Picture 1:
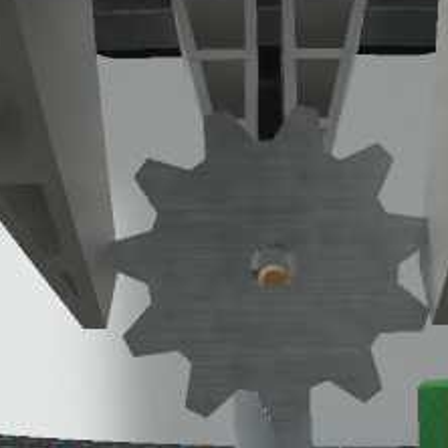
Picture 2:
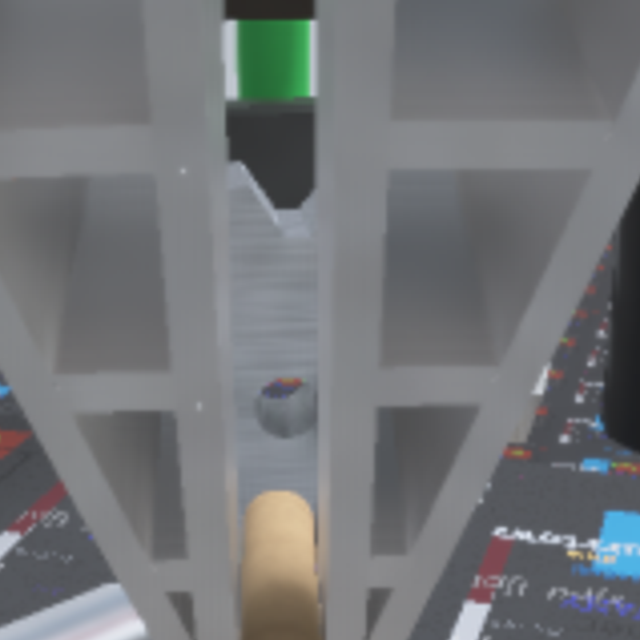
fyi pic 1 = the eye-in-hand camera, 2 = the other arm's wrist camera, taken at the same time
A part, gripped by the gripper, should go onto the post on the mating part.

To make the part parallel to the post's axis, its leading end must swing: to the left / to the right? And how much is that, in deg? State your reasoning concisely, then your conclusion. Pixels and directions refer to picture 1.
Leading end at [267, 269]
10 mm back along its center line: [273, 266]
If it were straight, that would be at [267, 266]
The difference has a component of 5.7 px to the right
At about 6.95 px/mm, that's 5.7 / 6.95 = 0.8 mm
Its rear end leans asin(0.8 / 10) = 5° that way, so its leading end points to the left
So: right, 5°
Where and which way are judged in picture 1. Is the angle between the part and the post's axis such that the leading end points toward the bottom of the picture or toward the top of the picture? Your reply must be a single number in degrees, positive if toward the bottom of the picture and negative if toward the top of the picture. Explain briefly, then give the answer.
Leading end at [267, 269]
10 mm back along its center line: [273, 266]
If it were straight, that would be at [267, 266]
The difference has a component of 0.2 px toward the top of the picture
At about 6.94 px/mm, that's 0.2 / 6.94 = 0.0 mm
Its rear end leans asin(0.0 / 10) = 0° that way
So: 0
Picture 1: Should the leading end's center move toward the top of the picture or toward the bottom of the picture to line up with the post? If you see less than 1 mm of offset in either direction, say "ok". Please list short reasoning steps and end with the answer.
Leading end at [267, 269], post at [273, 281]
Gap along the axis ≈ 23.6 mm
Pushed straight on, it lands at [267, 273]
Its miss has a component of 7.6 px toward the top of the picture
Scale that way ≈ 5.35 px/mm
Offset = 7.6 / 5.35 = 1.4 mm
So: down
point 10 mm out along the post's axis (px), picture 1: [274, 280]
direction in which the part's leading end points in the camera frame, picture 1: [-0.07, 0.09, 0.99]
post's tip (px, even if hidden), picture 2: [278, 517]
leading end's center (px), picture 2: [287, 408]
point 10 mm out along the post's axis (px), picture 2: [277, 473]
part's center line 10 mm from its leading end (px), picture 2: [278, 375]
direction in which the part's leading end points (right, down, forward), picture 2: [0.10, 0.42, -0.90]
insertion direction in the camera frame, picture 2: [0.02, 0.42, -0.91]
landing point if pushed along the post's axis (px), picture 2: [290, 502]
